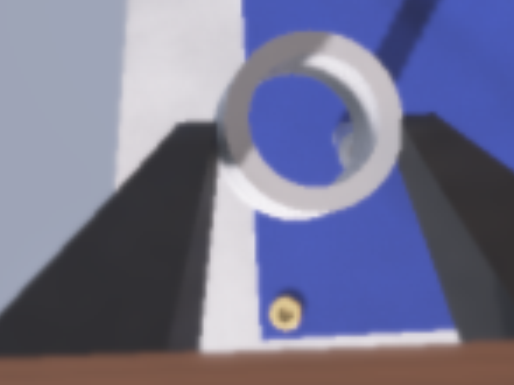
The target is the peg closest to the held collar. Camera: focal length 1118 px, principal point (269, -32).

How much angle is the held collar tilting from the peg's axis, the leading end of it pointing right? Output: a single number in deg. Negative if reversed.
-11

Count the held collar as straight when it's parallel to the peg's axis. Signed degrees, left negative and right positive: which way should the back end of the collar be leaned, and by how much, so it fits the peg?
-11°

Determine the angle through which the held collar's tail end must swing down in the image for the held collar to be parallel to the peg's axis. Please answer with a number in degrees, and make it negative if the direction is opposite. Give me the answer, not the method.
9

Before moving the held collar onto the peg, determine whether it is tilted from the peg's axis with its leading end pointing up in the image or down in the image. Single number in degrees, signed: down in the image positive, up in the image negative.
9

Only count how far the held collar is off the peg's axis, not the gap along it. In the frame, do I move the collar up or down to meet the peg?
down

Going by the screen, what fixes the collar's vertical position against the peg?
Bring it lower

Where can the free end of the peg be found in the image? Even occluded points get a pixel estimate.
(361, 153)

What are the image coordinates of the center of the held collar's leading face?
(294, 134)

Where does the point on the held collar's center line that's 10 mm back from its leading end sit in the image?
(308, 124)

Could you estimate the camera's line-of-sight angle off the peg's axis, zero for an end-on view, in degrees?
4 deg

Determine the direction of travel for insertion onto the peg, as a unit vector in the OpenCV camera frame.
[0.04, 0.12, 0.99]

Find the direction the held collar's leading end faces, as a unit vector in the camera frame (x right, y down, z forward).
[-0.16, 0.27, 0.95]

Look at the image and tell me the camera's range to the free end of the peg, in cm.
16.7 cm

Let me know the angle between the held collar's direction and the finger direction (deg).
24 deg

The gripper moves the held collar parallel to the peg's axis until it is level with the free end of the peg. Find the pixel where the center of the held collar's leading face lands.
(296, 131)
